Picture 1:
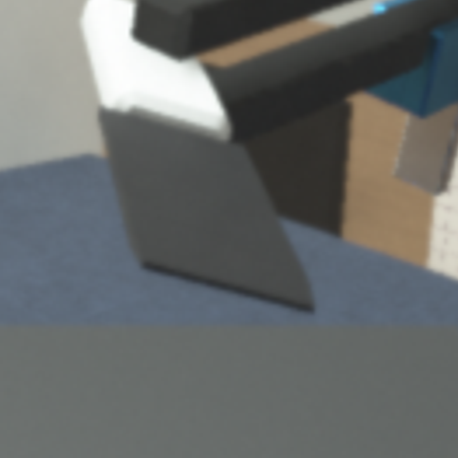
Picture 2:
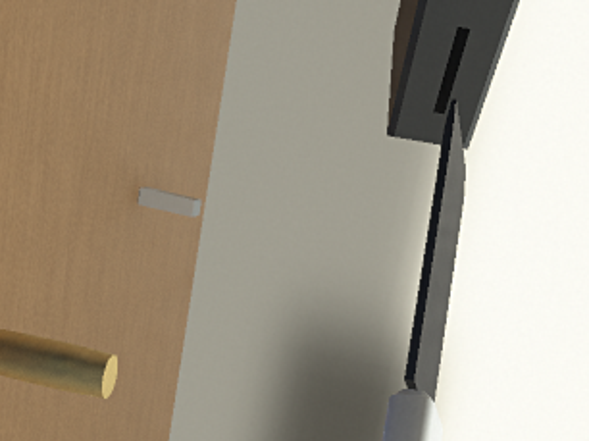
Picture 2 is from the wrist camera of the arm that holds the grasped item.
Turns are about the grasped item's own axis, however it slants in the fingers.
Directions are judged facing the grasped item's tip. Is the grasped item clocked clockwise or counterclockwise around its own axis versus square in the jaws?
Clockwise
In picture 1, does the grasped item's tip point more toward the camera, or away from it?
Toward
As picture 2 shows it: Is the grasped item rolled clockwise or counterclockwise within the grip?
Counterclockwise
